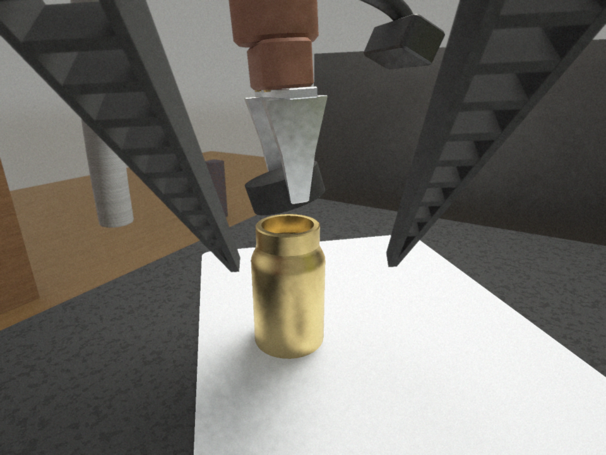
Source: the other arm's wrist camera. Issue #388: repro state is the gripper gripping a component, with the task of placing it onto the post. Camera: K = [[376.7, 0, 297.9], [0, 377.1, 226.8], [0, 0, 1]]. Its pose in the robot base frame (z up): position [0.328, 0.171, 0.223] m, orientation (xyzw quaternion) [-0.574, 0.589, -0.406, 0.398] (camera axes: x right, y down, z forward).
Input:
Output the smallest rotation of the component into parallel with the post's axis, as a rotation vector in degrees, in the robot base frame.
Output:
[17, -2, 0]
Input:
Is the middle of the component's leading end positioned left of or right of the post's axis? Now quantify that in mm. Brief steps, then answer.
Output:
Lower end at (289, 200), post at (287, 224)
Gap along the axis ≈ 22.7 mm
Pushed straight on, it lands at (289, 226)
Its miss has a component of 2.1 px right
Scale that way ≈ 1.19 px/mm
Offset = 2.1 / 1.19 = 1.8 mm
Answer: Right, 1.8 mm
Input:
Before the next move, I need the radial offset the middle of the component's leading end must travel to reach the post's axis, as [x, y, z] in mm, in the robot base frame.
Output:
[6.2, 1.8, 0.0]
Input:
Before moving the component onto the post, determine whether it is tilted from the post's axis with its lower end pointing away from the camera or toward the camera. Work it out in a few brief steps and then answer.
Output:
If it were straight, the component would be seen about 73° from end-on
It's seen about 76° from end-on
Its tail end leans 76 - 73 = 3° away from the camera, so its lower end points toward the camera
Answer: Toward
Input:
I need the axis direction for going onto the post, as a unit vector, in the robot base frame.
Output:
[0.00, 0.00, -1.00]
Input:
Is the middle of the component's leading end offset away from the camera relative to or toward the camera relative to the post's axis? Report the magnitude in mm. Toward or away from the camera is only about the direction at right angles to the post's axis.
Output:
Hard to tell from this view: probably between 12.0 mm toward and 1.0 mm toward. A closer look or another angle would help.
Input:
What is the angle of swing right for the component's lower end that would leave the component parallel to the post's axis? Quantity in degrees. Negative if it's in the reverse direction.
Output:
-17
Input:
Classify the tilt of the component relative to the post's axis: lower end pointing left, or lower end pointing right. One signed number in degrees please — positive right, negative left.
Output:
17
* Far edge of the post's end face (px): (287, 214)
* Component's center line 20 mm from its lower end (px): (281, 177)
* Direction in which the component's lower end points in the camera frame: [0.30, 0.90, 0.31]
